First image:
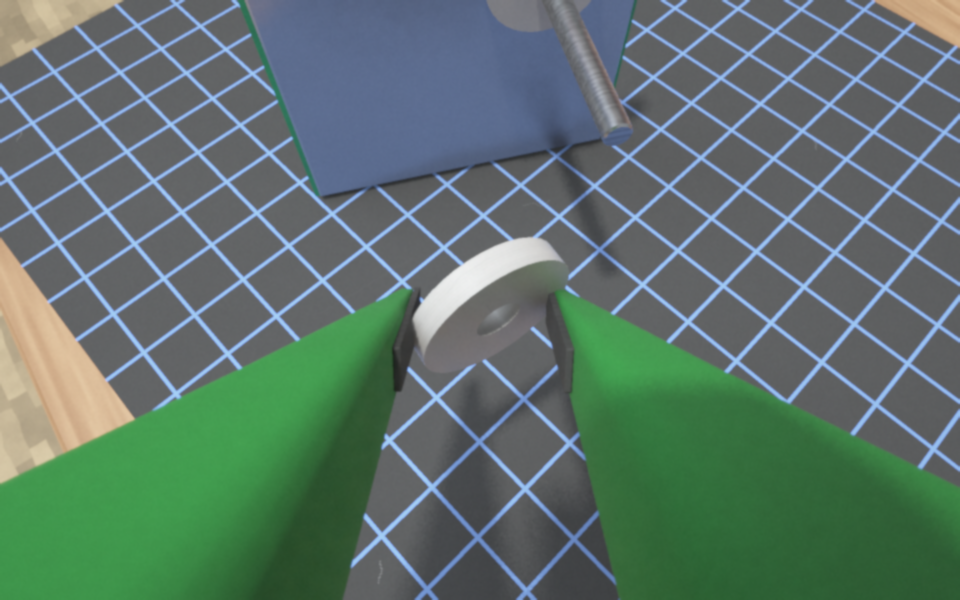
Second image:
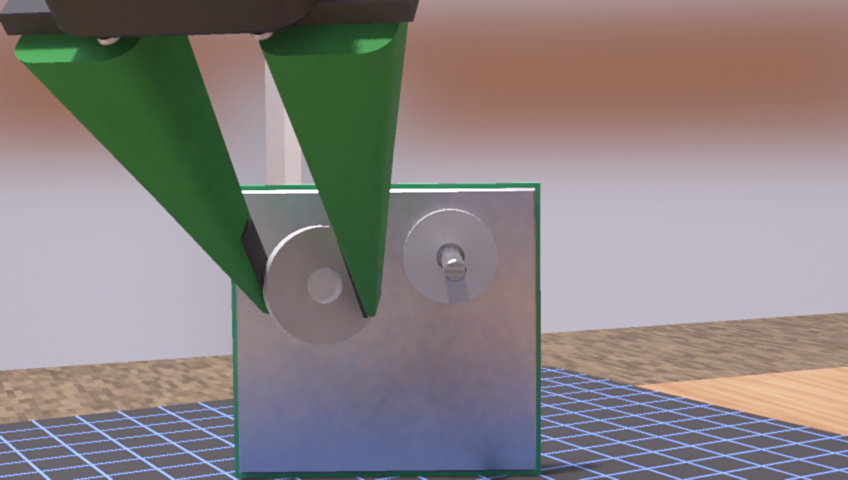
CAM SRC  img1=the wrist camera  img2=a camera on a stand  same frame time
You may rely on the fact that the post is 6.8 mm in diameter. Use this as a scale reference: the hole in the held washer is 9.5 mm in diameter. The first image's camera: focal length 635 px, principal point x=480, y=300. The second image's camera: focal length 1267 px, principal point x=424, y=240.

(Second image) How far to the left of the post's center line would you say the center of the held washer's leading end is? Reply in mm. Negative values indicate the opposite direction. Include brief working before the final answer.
Leading end at x=319, y=284, post at x=455, y=271
Gap along the axis ≈ 29.5 mm
Pushed straight on, it lands at x=327, y=273
Its miss has a component of 127.8 px left
Scale that way ≈ 3.4 px/mm
Offset = 127.8 / 3.4 = 37.6 mm
=> 37.6

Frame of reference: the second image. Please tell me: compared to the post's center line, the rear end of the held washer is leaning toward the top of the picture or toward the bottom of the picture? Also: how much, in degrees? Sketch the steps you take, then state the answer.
Leading end at x=319, y=284
10 mm back along its center line: x=328, y=286
If it were straight, that would be at x=317, y=287
The difference has a component of 0.8 px toward the top of the picture
At about 3.78 px/mm, that's 0.8 / 3.78 = 0.2 mm
Its rear end leans asin(0.2 / 10) = 1° that way, so its leading end points toward the bottom of the picture
=> 1° up

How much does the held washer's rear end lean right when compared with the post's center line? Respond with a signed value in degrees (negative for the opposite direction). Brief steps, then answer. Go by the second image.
Leading end at x=319, y=284
10 mm back along its center line: x=328, y=286
If it were straight, that would be at x=317, y=287
The difference has a component of 11.7 px right
At about 3.8 px/mm, that's 11.7 / 3.8 = 3.1 mm
Its rear end leans asin(3.1 / 10) = 18° that way, so its leading end points left
=> 18

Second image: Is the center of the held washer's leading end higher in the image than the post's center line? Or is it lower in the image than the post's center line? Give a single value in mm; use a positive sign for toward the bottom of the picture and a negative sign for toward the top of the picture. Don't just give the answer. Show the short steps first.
Leading end at x=319, y=284, post at x=455, y=271
Gap along the axis ≈ 29.5 mm
Pushed straight on, it lands at x=327, y=273
Its miss has a component of 2.8 px toward the bottom of the picture
Scale that way ≈ 3.39 px/mm
Offset = 2.8 / 3.39 = 0.8 mm
=> 0.8
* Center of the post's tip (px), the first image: x=618, y=136
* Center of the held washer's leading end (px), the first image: x=482, y=296
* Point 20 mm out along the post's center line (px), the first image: x=652, y=212
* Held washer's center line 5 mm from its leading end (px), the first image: x=496, y=316
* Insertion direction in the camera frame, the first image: [-0.25, -0.87, 0.43]
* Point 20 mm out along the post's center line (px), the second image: x=457, y=277
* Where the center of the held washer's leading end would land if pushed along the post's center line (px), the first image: x=446, y=173

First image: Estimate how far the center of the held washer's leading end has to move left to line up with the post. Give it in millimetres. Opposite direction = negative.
-36.1

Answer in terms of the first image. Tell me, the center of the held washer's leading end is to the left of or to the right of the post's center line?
Left
